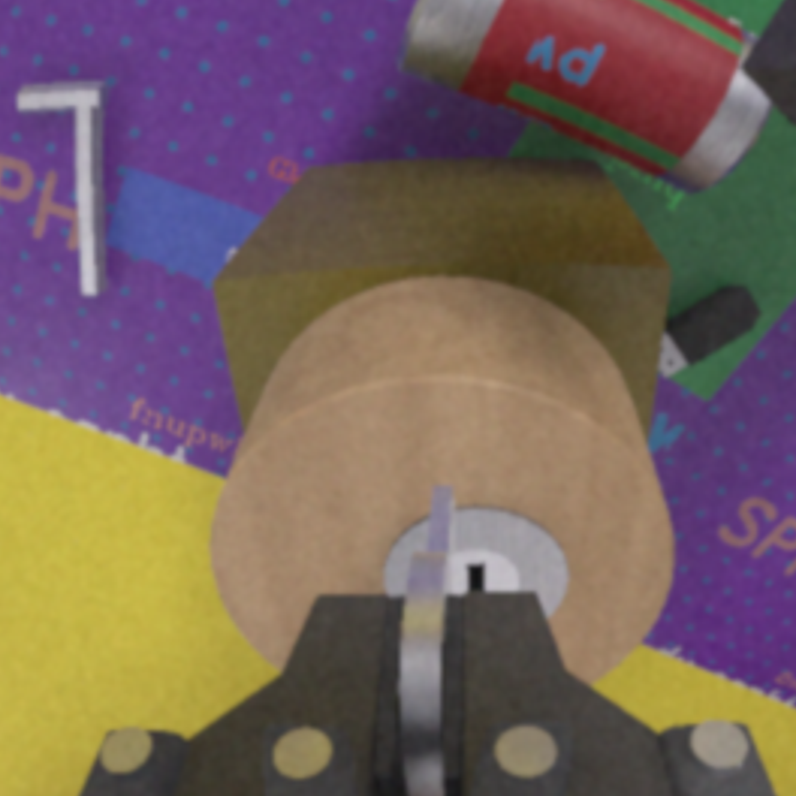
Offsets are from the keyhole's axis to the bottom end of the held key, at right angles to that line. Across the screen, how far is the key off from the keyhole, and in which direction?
4.7 mm to the left
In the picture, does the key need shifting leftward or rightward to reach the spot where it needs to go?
It needs shifting rightward.
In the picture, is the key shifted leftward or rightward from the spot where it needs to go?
It's shifted leftward.
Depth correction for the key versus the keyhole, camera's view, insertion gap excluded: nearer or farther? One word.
farther
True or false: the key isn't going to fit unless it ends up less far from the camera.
False
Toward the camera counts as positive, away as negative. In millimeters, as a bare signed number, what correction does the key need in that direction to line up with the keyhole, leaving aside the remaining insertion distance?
-22.7
